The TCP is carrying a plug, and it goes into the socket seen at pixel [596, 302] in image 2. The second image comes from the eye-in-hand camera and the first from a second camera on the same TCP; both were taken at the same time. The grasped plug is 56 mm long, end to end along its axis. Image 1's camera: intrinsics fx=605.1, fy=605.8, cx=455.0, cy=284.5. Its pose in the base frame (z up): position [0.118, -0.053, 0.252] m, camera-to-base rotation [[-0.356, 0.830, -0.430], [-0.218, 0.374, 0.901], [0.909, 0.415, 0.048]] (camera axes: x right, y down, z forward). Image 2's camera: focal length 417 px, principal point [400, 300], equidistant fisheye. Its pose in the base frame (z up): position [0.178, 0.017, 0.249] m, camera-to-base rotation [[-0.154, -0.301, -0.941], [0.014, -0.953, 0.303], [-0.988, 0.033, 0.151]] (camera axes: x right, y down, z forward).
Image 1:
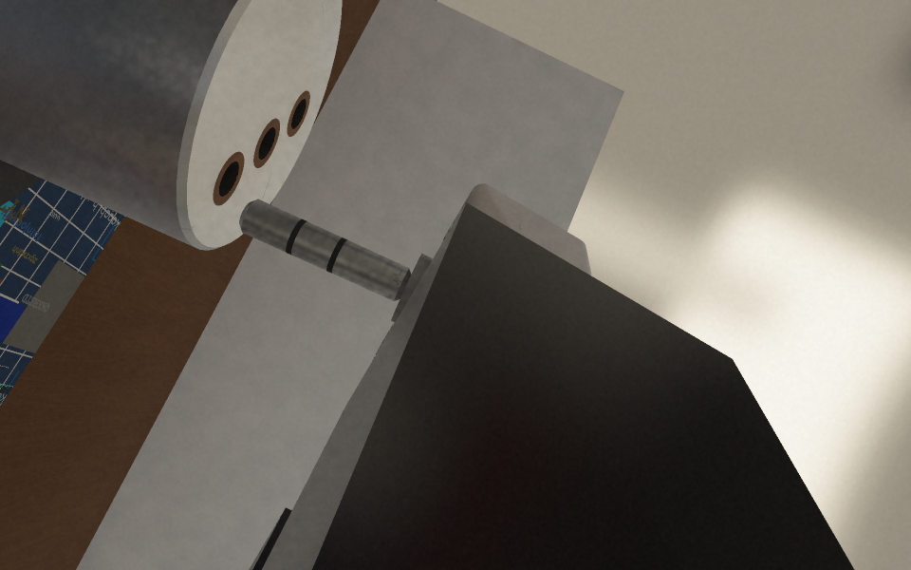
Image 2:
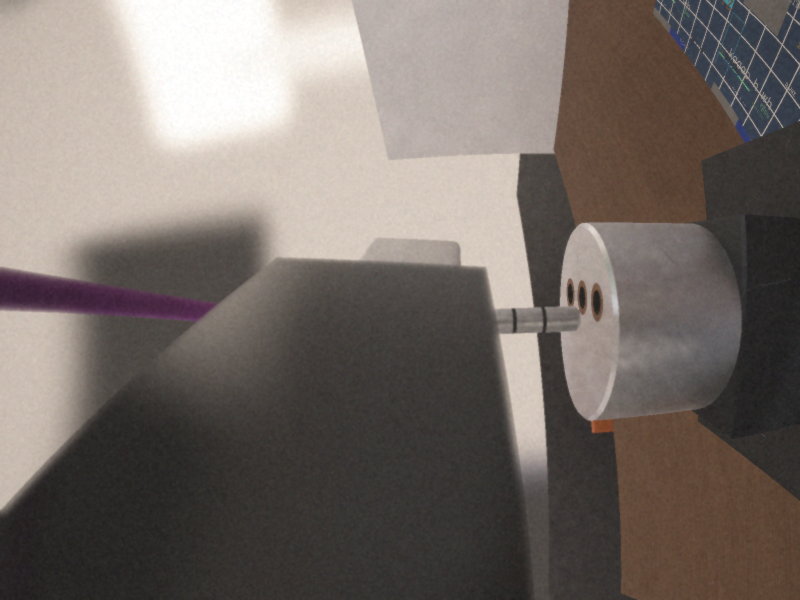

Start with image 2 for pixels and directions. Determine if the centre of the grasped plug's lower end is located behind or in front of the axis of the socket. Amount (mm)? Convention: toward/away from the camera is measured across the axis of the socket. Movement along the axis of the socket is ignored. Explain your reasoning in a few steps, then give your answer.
Image 2: tip at [578, 318], socket at [596, 302]
Image 1: tip at [245, 213], socket at [229, 178]
Let g be the gap along the axis, d the offset away from image 2's camera, and s the offset downward in image 2
s ≈ 4.1 mm
In image 2 it looks 4.9 mm out along the axis: 0.95 g + 0.31 d - 0.01 s = 4.9
In image 1 it looks 4.2 mm across the axis (down is positive): -0.75 d - 0.66 s = 4.2
Solving: g = 8.2 mm, d = -9.2 mm
Final answer: In front, 9.2 mm
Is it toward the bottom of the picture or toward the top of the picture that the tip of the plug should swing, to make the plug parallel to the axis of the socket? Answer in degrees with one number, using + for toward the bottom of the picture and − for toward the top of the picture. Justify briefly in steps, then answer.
Tip at [578, 318]
20 mm back along its center line: [501, 321]
If it were straight, that would be at [501, 321]
The difference has a component of 0.1 px toward the top of the picture
At about 4.0 px/mm, that's 0.1 / 4.0 = 0.0 mm
Its tail end leans asin(0.0 / 20) = 0° that way
Final answer: 0
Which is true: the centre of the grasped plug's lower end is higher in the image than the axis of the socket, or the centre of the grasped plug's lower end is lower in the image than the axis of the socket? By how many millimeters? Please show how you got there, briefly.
Tip at [578, 318], socket at [596, 302]
Gap along the axis ≈ 8.2 mm
Pushed straight in, it lands at [608, 317]
Its miss has a component of 15.2 px toward the bottom of the picture
Scale that way ≈ 3.75 px/mm
Offset = 15.2 / 3.75 = 4.1 mm
Final answer: Lower, 4.1 mm
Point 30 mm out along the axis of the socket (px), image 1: [377, 246]
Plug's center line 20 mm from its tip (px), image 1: [353, 262]
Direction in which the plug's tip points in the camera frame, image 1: [-0.91, -0.42, -0.05]
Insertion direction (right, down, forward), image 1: [-0.91, -0.41, -0.05]
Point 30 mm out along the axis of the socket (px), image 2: [491, 306]
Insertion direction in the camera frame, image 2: [0.99, -0.03, -0.15]
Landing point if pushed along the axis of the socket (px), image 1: [200, 193]
